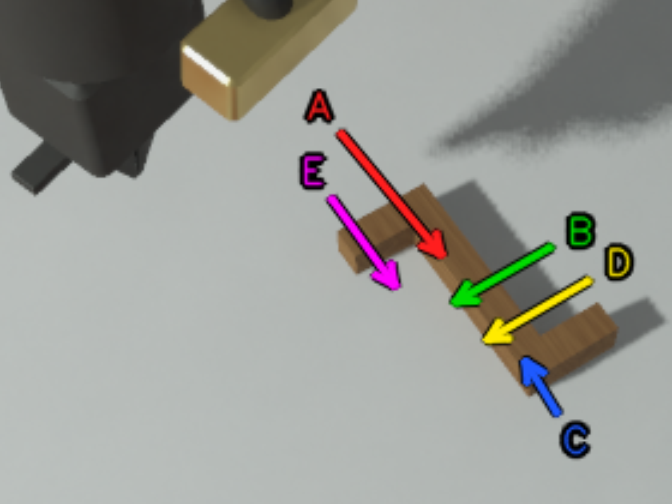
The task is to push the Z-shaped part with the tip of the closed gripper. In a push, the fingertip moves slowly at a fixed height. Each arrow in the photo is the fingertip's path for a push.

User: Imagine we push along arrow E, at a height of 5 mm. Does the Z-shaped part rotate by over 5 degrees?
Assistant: Yes.

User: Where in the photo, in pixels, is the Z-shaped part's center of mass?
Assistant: (475, 288)

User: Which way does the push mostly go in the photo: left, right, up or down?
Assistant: down

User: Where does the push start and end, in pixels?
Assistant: From (331, 199) to (394, 285)
